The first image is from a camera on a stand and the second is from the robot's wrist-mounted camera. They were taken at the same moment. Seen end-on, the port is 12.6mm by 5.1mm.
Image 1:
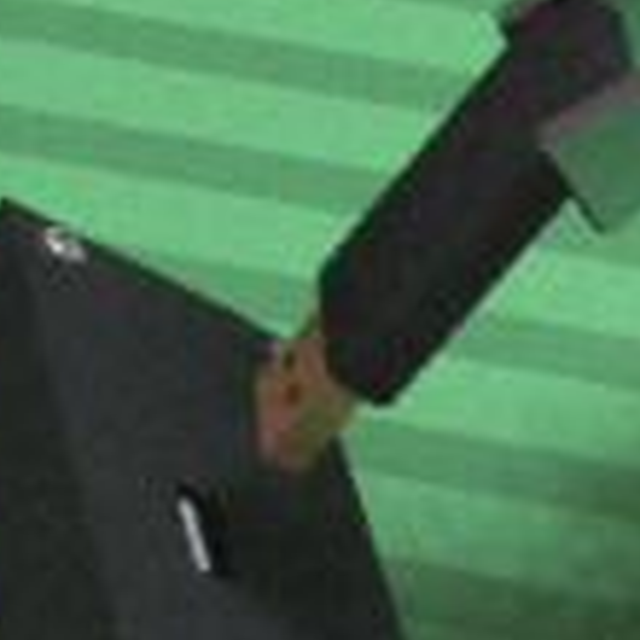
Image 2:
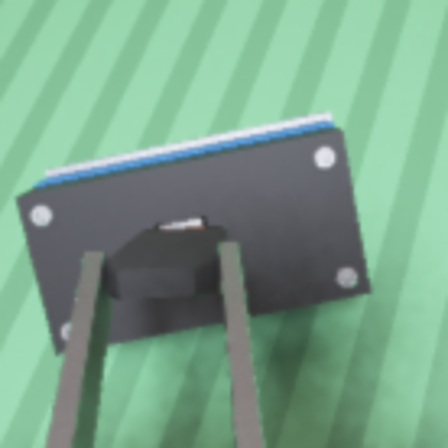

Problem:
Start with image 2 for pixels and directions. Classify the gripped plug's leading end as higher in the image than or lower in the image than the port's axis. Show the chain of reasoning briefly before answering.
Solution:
Tip at (189, 236), port at (181, 229)
Gap along the axis ≈ 12.0 mm
Pushed straight in, it lands at (192, 226)
Its miss has a component of 3.7 px up in the image
Scale that way ≈ 4.13 px/mm
Offset = 3.7 / 4.13 = 0.9 mm
So: Higher

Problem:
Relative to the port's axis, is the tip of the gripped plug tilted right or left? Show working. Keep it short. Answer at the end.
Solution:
Tip at (189, 236)
50 mm back along its center line: (158, 280)
If it were straight, that would be at (169, 298)
The difference has a component of 11.6 px left
At about 6.29 px/mm, that's 11.6 / 6.29 = 1.8 mm
Its rear end leans asin(1.8 / 50) = 2° that way, so its tip points right
So: Right

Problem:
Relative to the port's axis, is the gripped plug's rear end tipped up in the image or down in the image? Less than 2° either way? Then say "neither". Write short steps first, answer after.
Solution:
Tip at (189, 236)
50 mm back along its center line: (158, 280)
If it were straight, that would be at (169, 298)
The difference has a component of 17.8 px up in the image
At about 6.13 px/mm, that's 17.8 / 6.13 = 2.9 mm
Its rear end leans asin(2.9 / 50) = 3° that way, so its tip points down in the image
So: Up
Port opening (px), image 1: (206, 533)
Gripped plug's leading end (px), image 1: (276, 429)
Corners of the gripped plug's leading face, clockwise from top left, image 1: (252, 380), (291, 400), (300, 478), (260, 457)
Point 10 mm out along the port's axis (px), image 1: (272, 463)
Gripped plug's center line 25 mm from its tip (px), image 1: (432, 245)
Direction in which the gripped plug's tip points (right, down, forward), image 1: [-0.59, 0.68, 0.44]
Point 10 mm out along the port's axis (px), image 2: (178, 238)
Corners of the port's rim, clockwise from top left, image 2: (153, 224), (205, 214), (209, 235), (158, 245)
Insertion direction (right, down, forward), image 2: [-0.01, -0.18, 0.98]
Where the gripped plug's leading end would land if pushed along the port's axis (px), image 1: (198, 513)
